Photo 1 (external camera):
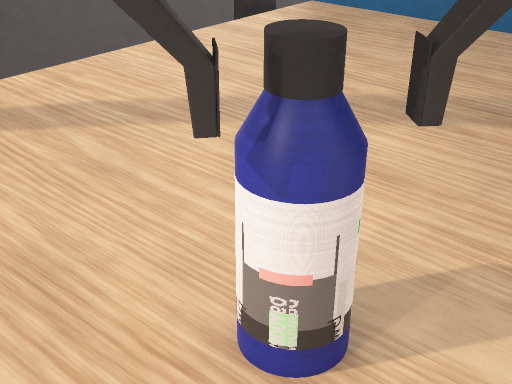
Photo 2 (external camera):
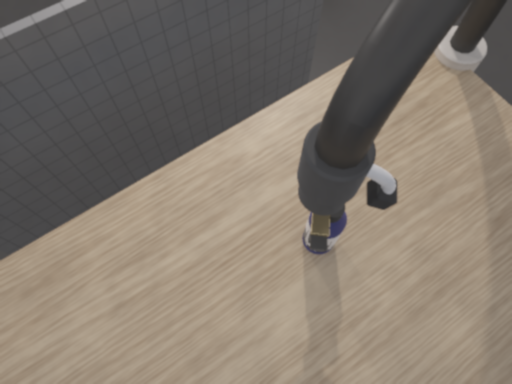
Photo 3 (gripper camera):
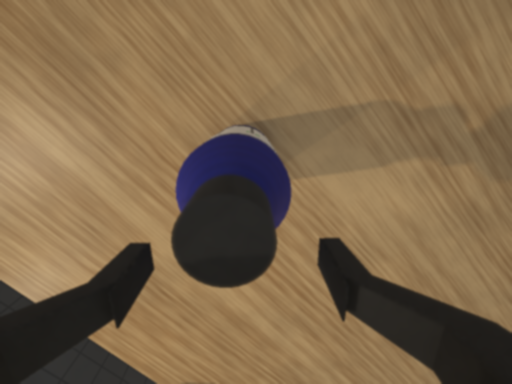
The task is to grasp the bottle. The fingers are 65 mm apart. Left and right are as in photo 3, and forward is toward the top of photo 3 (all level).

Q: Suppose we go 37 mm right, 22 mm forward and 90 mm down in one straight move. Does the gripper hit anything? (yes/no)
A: yes
